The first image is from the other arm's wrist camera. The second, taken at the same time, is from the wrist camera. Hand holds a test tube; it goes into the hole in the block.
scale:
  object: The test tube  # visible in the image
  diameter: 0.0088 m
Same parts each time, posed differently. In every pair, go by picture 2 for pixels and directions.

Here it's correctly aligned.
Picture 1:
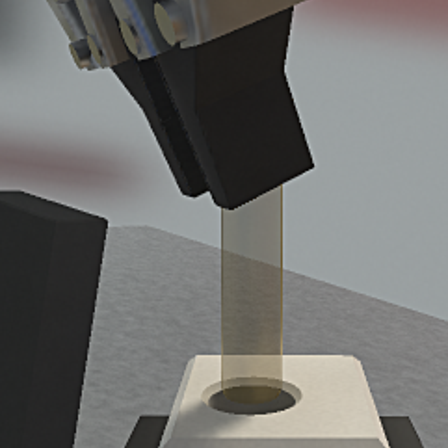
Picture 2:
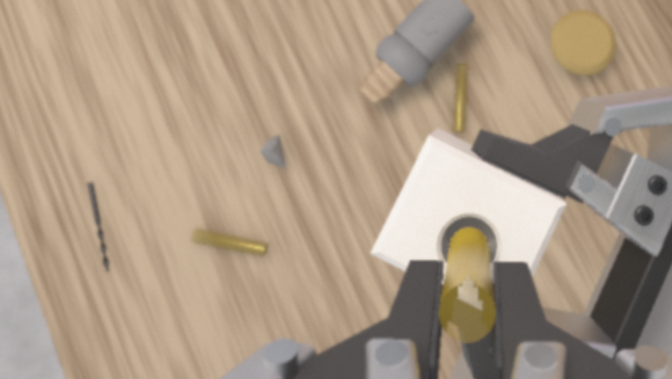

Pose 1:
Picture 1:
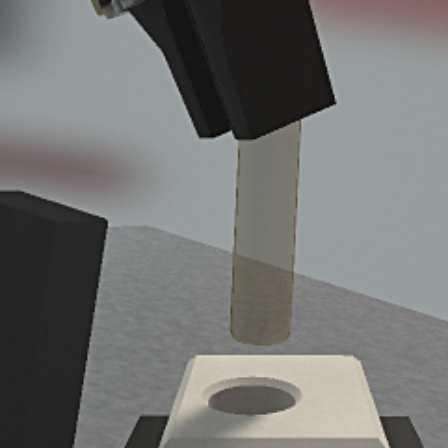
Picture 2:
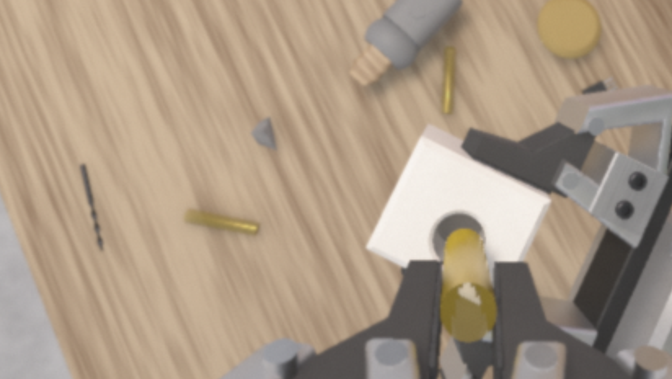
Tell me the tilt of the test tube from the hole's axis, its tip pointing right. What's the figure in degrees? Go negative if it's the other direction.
-0.4
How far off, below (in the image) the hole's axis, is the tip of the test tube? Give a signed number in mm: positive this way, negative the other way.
-0.8
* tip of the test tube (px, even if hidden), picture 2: [464, 247]
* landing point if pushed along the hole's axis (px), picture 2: [464, 238]

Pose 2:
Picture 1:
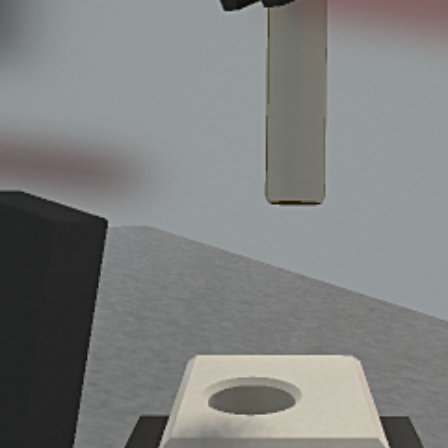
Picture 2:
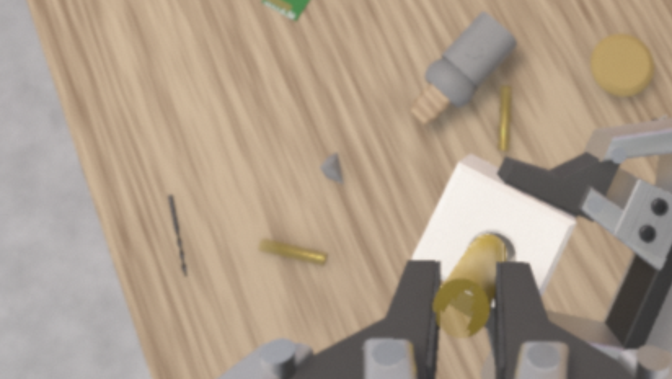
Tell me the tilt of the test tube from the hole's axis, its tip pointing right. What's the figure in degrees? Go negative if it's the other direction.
1.6
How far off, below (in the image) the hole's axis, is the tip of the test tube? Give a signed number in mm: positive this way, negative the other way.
-6.7
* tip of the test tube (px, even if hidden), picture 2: [487, 253]
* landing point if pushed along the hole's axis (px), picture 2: [494, 231]

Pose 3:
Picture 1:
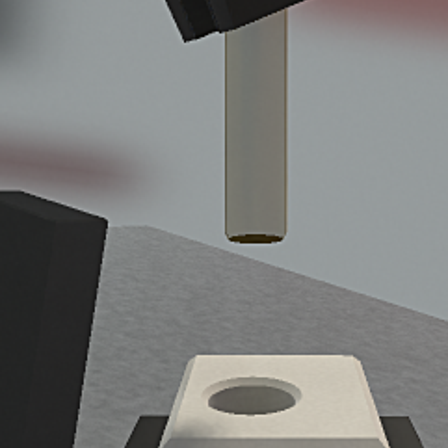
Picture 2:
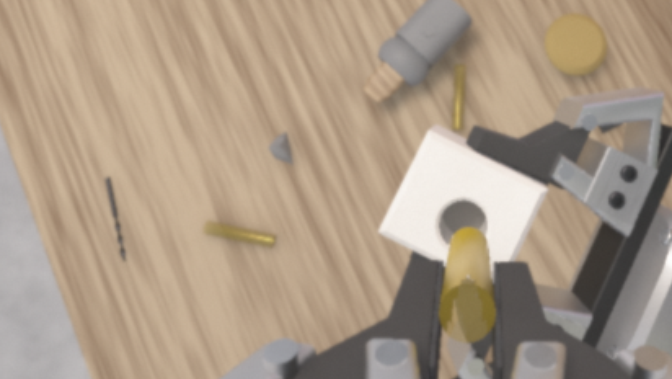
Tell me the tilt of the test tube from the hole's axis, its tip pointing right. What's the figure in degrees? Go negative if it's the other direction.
0.0
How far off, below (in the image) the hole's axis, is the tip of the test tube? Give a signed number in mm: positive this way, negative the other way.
0.1
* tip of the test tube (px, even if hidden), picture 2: [468, 246]
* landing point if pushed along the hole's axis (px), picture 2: [469, 226]

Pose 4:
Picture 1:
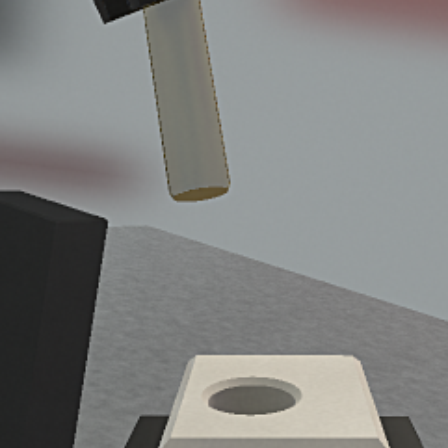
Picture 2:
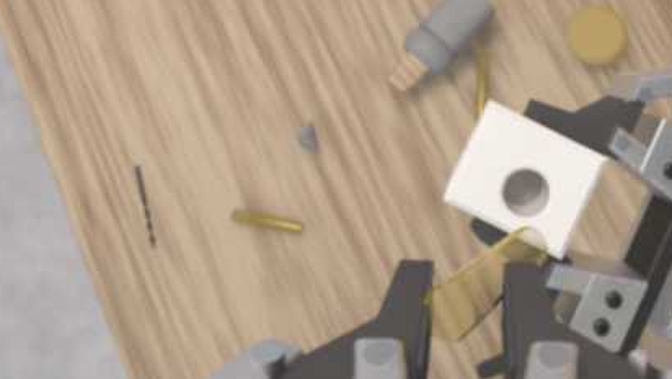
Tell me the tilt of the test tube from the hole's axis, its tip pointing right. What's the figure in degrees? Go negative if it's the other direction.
21.0
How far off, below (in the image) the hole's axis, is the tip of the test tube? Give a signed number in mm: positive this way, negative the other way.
7.1
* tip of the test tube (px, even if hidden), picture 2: [529, 245]
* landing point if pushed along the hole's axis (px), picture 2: [520, 221]
